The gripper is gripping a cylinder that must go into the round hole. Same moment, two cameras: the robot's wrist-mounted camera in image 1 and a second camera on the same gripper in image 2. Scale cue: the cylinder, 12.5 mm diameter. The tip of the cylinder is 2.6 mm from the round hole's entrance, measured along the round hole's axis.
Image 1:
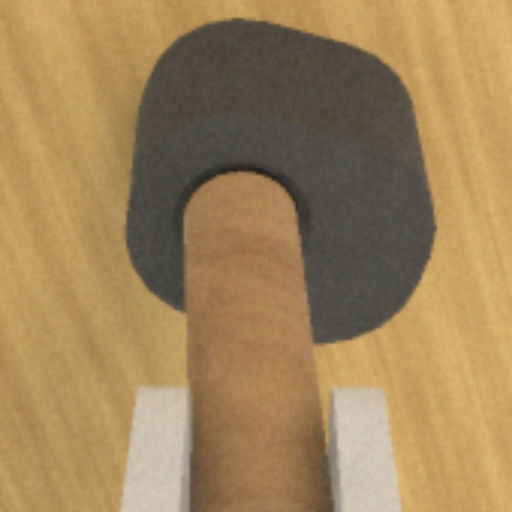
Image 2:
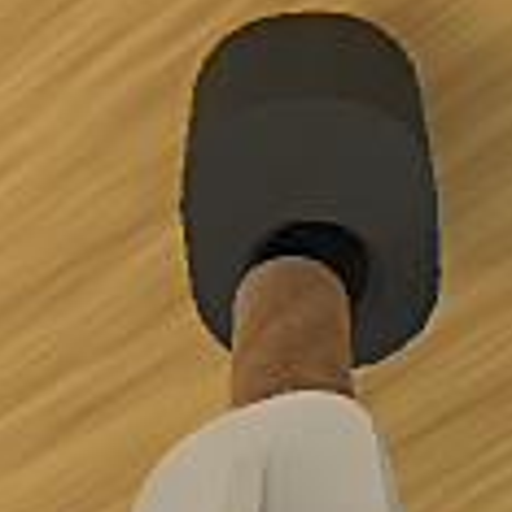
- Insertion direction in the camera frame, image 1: [0.00, -0.49, 0.87]
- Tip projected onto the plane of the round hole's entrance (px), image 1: (239, 200)
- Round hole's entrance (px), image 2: (314, 277)
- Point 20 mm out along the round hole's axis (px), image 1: (242, 321)
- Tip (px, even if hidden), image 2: (291, 298)
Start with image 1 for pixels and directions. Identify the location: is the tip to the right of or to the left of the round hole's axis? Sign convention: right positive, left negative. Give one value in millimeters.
0
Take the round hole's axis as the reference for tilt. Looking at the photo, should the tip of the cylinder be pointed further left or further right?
It should be pointed further right.
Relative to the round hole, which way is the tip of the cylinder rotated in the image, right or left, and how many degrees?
Left, 2 degrees
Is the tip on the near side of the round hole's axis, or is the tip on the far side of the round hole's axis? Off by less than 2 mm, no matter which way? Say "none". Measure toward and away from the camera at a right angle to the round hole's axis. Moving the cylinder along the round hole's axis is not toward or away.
Near side
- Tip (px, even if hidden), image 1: (239, 212)
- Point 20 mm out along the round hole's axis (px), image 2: (316, 374)
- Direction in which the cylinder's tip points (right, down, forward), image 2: [0.01, -0.44, 0.90]
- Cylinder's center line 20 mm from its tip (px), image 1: (247, 315)
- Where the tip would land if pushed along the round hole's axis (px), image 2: (291, 287)
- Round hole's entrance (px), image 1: (242, 222)
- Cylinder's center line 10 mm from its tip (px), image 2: (291, 343)
